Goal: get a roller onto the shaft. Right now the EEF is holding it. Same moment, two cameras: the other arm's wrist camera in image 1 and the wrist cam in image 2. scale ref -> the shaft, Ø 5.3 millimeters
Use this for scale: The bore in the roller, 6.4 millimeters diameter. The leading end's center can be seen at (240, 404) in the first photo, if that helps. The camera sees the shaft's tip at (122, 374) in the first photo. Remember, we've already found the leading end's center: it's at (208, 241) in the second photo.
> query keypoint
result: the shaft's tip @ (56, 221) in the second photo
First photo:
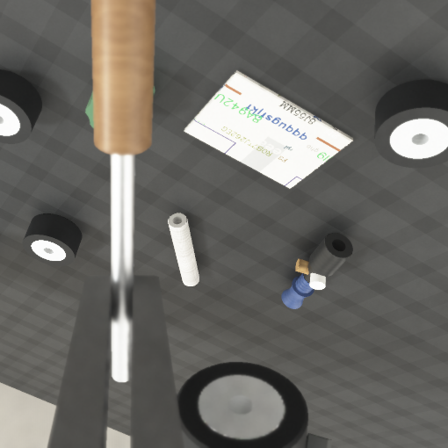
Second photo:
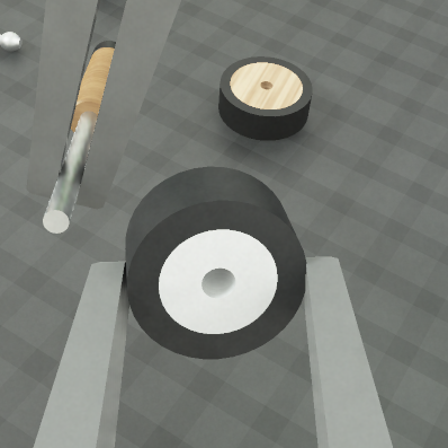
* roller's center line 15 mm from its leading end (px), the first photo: (239, 445)
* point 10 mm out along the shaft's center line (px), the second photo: (48, 244)
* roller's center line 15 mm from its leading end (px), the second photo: (217, 278)
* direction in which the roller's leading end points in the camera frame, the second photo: [-0.16, -0.40, 0.90]
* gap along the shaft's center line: 4.3 mm
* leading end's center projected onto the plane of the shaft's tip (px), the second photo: (207, 232)
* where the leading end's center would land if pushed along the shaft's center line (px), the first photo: (242, 392)
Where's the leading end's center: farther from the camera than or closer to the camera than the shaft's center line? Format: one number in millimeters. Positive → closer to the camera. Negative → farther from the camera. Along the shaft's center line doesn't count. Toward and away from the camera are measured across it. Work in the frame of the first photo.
2.5
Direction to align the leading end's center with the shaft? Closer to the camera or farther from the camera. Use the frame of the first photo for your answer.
farther
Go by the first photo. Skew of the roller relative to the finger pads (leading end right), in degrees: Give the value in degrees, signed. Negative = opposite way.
-8
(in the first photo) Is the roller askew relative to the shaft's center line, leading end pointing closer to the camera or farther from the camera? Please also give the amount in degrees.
farther, 1 degree
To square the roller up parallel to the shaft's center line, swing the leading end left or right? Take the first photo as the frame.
right
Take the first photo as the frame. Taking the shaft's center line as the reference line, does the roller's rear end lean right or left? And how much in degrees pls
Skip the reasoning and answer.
right, 5 degrees
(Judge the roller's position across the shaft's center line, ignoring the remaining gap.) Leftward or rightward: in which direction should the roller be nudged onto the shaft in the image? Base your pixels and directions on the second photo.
Leftward
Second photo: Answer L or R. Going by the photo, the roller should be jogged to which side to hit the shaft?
L
